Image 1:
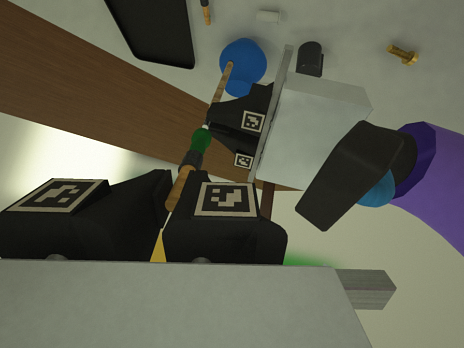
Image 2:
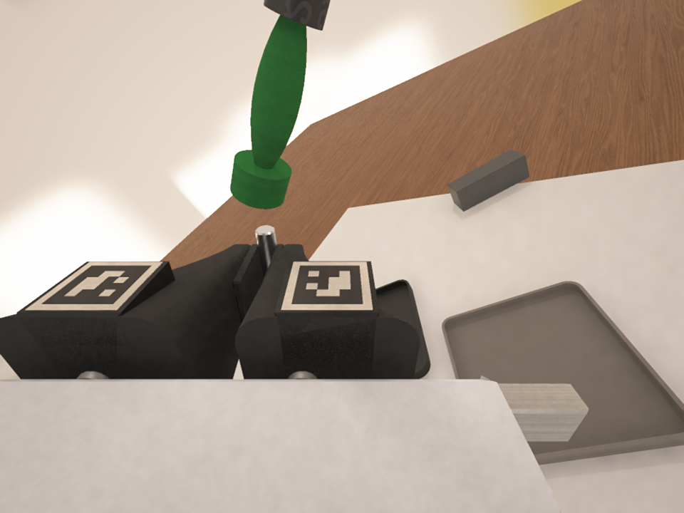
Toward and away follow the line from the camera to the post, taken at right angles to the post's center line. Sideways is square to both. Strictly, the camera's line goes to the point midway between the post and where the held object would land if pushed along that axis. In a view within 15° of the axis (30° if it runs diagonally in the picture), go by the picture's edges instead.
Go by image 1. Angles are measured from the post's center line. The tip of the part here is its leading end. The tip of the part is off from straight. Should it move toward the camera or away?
toward
